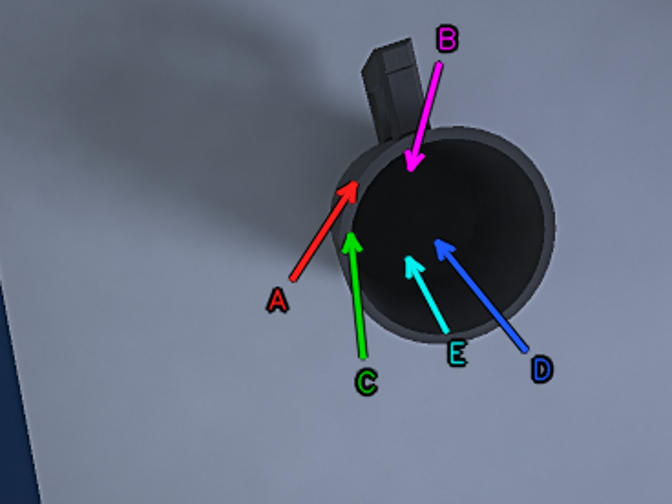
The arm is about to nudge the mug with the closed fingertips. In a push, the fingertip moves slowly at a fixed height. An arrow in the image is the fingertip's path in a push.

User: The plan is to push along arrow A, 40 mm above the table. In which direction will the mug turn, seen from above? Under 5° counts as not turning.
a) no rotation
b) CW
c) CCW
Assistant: b
